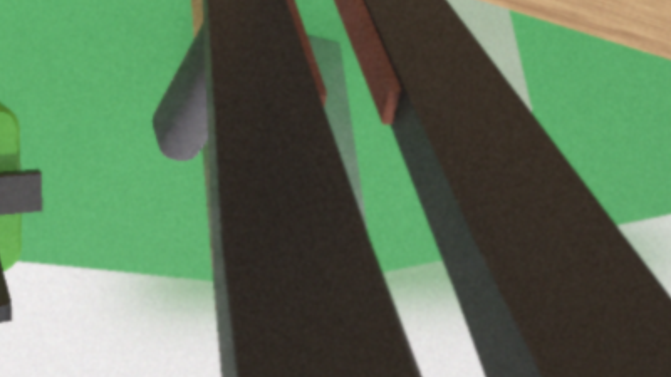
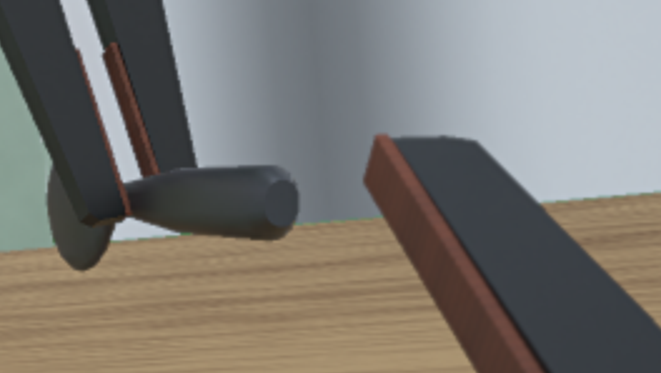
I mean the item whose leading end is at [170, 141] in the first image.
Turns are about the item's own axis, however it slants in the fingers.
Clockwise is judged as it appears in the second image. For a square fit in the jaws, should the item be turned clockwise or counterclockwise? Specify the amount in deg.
counterclockwise, 10°
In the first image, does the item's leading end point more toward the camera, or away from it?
away
